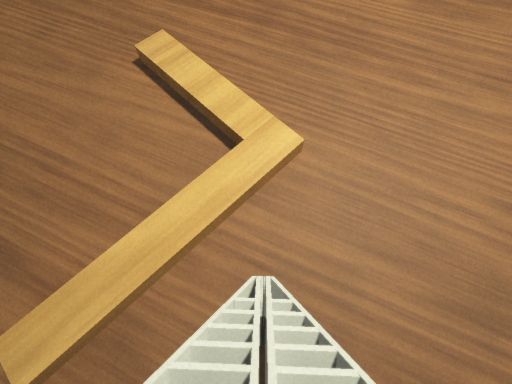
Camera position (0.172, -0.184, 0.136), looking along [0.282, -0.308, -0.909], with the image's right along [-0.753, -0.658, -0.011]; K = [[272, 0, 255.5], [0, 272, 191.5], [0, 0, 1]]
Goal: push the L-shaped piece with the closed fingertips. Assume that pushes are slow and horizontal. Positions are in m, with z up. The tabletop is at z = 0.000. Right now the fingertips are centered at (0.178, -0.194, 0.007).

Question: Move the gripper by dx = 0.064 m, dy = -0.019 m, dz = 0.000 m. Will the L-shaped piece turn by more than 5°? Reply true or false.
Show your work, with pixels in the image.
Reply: The push goes from (262, 288) to (195, 176).
In the image, it goes mostly up.
The center of mass is at (186, 163).
The push's line passes through the center of mass.
Pushing up, through the center of mass, slides it with almost no turn.
Answer: false

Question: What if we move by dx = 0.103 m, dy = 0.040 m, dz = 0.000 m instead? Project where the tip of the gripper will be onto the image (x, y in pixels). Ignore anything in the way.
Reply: (57, 210)
